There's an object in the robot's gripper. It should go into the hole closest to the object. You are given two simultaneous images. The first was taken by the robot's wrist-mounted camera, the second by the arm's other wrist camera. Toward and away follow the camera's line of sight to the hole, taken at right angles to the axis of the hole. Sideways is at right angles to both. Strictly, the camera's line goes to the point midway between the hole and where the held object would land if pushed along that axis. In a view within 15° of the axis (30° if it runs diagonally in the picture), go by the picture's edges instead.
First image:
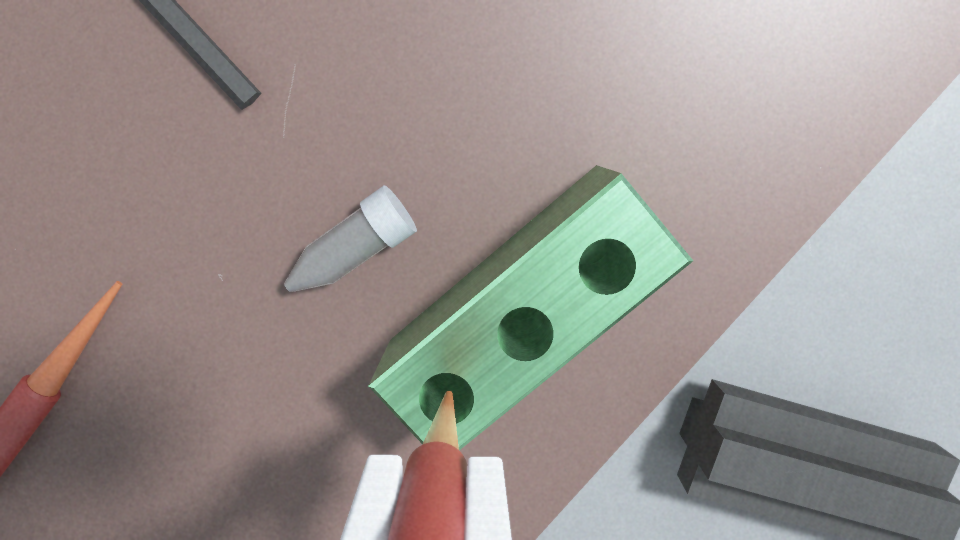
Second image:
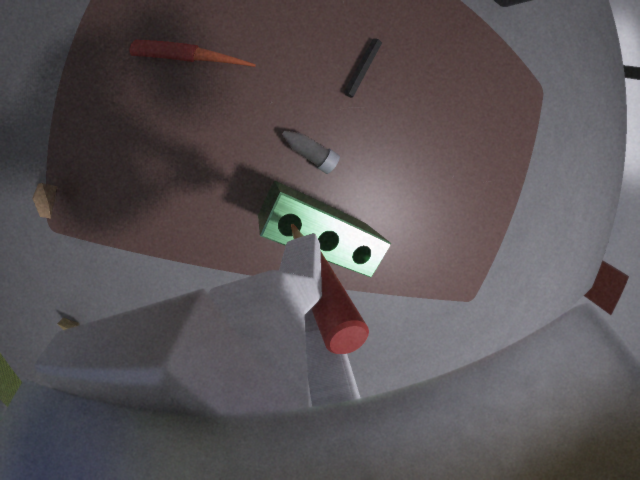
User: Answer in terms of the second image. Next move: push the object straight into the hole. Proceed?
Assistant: Yes. It's lined up and straight, so push it straight in.
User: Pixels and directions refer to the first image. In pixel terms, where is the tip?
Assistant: (448, 394)
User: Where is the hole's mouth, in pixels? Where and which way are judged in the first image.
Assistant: (446, 399)
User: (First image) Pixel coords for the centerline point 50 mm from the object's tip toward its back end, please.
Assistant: (433, 492)
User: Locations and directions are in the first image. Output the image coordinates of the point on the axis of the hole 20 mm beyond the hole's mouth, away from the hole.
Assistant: (441, 431)
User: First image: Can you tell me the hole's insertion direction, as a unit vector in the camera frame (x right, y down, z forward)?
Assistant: [0.01, -0.18, 0.98]
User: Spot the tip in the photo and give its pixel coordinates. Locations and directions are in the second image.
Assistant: (292, 225)
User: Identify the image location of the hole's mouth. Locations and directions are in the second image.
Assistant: (289, 225)
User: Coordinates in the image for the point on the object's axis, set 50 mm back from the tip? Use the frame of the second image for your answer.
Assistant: (313, 268)
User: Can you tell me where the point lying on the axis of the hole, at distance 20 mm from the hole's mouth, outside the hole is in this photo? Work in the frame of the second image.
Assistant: (295, 238)
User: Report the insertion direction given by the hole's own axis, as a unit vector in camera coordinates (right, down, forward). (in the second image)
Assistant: [-0.24, -0.39, 0.89]
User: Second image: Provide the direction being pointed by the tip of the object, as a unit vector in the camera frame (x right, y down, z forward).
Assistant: [-0.23, -0.39, 0.89]
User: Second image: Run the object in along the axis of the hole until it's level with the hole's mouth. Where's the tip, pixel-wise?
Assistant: (292, 225)
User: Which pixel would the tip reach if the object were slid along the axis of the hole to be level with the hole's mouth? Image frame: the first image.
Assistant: (448, 394)
